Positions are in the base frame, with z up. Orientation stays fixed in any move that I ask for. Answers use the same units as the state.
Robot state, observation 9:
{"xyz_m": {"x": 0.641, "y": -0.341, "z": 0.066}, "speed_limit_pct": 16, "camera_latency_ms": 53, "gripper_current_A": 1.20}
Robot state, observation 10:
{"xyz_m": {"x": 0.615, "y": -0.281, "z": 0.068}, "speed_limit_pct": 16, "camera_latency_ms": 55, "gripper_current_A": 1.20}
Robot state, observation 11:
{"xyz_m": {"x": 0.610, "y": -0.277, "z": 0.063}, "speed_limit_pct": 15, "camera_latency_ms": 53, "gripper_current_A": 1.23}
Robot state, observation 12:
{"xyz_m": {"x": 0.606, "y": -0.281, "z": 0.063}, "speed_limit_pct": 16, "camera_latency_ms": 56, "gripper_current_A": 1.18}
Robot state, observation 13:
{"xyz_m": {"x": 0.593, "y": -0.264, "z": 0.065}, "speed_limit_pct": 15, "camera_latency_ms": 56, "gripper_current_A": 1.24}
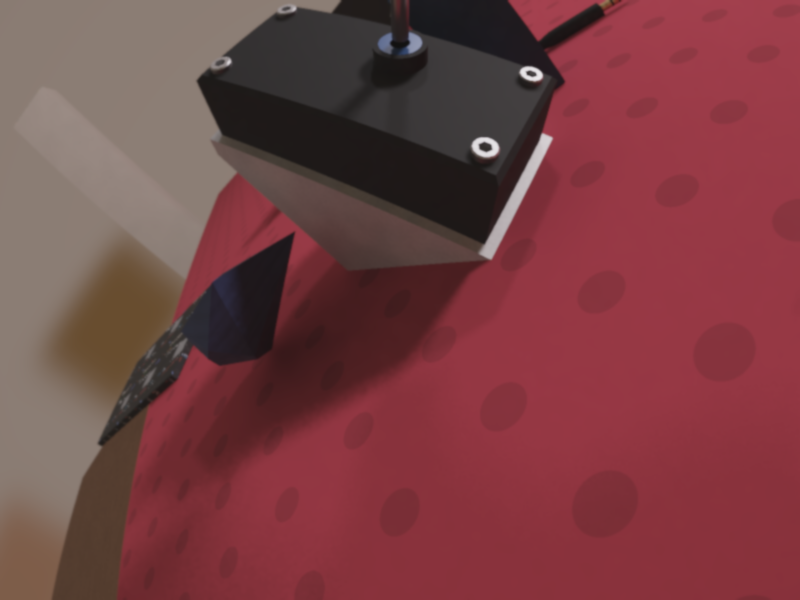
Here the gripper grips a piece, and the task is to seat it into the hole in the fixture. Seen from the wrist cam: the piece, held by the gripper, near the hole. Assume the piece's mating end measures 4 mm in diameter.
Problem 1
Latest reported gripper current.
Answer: 1.24 A
